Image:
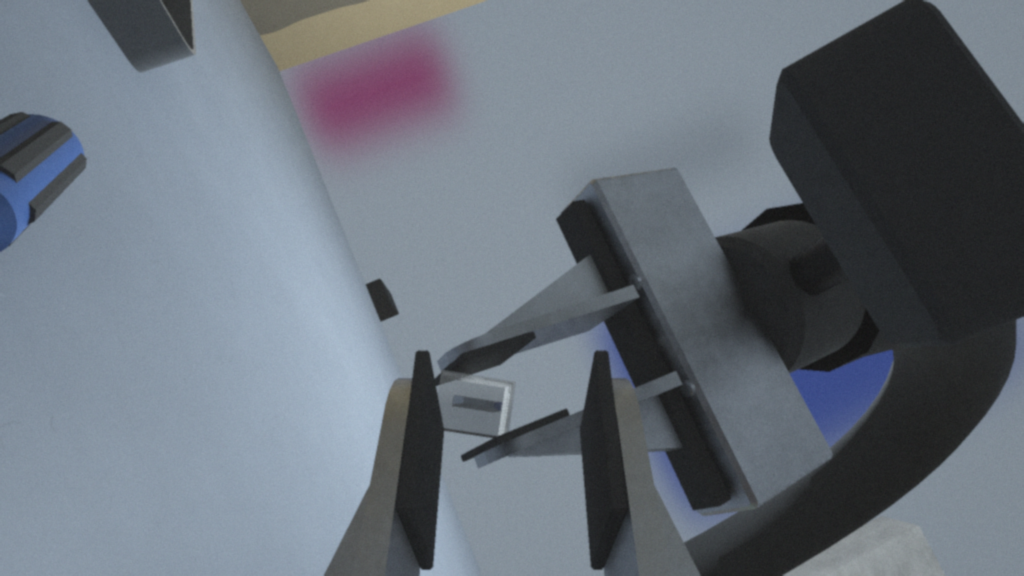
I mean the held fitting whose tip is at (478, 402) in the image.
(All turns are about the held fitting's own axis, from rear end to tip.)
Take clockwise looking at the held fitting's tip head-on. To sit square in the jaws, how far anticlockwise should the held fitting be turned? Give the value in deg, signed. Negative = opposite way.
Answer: 31
